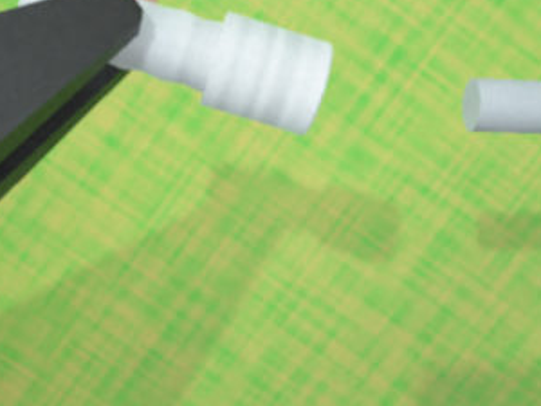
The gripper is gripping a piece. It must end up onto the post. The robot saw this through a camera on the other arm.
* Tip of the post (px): (471, 104)
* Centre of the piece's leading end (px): (317, 90)
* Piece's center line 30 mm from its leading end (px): (74, 15)
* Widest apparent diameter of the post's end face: 53 px
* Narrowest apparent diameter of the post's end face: 18 px
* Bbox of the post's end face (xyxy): [462, 78, 480, 131]
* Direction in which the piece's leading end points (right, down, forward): [0.95, 0.29, 0.10]
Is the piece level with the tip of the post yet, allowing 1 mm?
No
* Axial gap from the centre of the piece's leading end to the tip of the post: 20.2 mm
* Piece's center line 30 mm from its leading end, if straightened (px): (62, 79)
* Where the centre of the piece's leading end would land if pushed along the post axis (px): (480, 96)
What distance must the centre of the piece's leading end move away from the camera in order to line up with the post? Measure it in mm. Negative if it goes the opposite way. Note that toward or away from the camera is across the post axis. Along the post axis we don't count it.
3.4
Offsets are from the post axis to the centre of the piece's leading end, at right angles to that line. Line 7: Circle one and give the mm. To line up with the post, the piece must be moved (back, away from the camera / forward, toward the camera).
Back, away from the camera, 3.4 mm
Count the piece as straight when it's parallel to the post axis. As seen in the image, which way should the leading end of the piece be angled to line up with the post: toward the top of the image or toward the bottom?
top
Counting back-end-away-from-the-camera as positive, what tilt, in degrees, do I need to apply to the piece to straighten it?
-2 degrees
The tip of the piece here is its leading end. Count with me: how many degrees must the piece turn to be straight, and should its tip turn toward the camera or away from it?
2 degrees, away from the camera.
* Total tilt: 15°
